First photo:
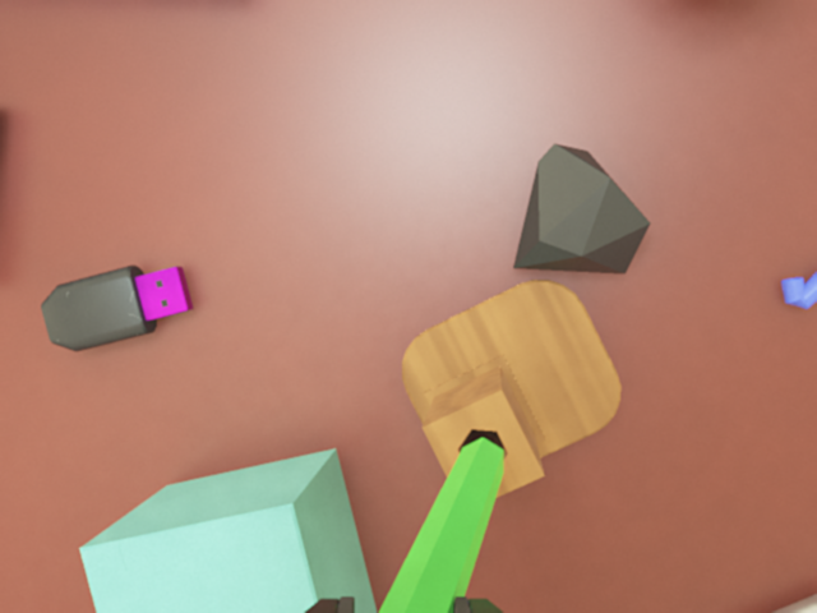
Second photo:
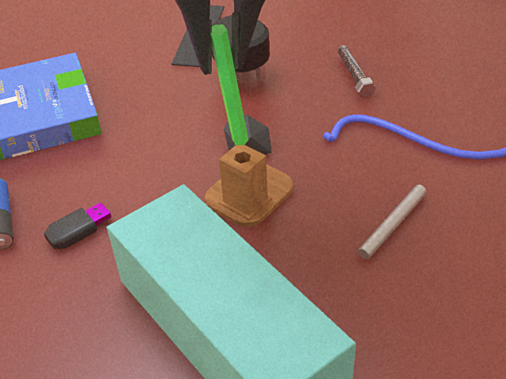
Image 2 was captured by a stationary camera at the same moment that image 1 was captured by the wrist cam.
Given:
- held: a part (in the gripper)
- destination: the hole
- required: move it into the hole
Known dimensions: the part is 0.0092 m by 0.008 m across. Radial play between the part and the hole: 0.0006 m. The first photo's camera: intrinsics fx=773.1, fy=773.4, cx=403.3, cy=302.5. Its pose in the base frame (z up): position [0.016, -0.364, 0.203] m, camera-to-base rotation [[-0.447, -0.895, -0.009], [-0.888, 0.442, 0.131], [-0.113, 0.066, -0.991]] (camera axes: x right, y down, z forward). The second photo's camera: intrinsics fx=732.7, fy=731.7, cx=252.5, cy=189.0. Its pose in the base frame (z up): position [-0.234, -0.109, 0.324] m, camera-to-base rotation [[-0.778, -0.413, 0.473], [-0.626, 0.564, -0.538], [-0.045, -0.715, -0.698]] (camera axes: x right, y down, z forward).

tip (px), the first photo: (483,460)
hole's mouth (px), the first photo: (482,451)
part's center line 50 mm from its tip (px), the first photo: (431,585)
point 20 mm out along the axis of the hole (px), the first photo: (481,479)
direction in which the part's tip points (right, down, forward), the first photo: [0.24, -0.14, 0.96]
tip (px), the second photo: (240,140)
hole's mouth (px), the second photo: (242,157)
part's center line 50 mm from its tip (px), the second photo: (226,75)
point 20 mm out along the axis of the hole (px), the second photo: (240,130)
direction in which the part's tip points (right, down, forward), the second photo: [0.13, 0.62, 0.77]
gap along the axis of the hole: 12.1 mm
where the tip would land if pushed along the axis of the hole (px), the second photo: (241,155)
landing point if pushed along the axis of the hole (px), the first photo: (483,444)
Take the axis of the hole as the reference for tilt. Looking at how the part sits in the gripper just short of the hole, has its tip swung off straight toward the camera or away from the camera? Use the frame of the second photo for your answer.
Its tip has swung 6.5° away from the camera.
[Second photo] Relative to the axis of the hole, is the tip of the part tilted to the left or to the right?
right
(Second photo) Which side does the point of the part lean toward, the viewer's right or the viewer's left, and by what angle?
The viewer's right, 5.2°
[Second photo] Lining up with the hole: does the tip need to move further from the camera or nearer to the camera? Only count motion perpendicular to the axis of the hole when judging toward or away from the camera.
nearer
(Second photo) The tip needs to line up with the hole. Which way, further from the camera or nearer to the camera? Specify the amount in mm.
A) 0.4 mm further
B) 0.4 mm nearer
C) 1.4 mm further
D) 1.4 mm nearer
D
